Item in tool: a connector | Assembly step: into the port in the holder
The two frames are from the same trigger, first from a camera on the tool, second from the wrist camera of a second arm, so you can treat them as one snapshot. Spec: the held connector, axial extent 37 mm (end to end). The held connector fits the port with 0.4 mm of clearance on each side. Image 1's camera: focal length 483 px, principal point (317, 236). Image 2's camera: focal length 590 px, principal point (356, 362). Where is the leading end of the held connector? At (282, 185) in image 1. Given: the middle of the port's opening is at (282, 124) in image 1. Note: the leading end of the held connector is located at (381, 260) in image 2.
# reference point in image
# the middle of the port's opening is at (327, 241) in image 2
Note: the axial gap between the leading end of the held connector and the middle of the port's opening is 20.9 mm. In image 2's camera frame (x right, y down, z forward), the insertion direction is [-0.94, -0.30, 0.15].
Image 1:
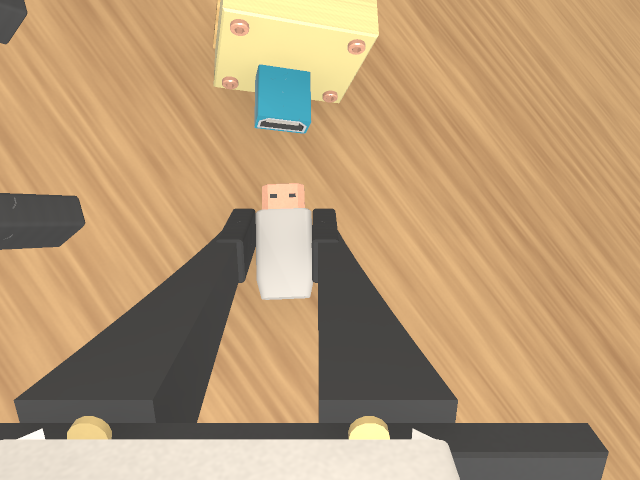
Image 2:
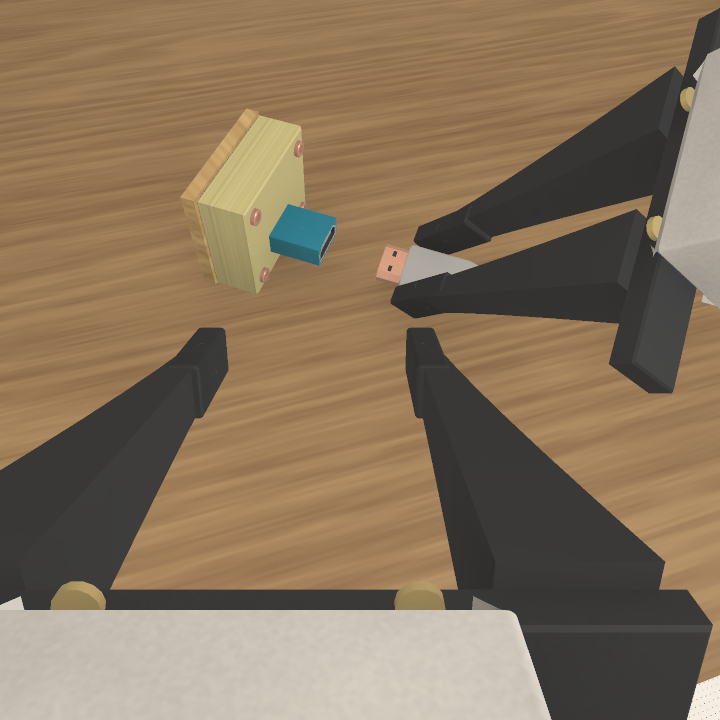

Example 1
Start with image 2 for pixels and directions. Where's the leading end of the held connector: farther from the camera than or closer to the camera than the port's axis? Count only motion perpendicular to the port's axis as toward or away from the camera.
Farther
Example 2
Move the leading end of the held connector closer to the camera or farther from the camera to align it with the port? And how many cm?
0.3 cm closer
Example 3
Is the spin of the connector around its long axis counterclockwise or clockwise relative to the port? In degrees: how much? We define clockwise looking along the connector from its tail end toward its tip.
15.3° counterclockwise
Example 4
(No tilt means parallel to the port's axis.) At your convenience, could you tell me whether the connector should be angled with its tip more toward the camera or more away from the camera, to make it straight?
Away
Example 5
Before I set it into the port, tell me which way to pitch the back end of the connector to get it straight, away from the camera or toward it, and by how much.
Toward the camera by 2.9°
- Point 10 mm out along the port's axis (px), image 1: (282, 151)
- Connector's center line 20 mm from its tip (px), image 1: (284, 244)
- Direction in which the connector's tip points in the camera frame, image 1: [-0.04, -0.97, 0.23]
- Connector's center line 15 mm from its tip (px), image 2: (419, 271)
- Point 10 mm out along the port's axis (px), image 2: (353, 248)
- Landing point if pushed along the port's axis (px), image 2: (328, 245)
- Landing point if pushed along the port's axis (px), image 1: (283, 129)
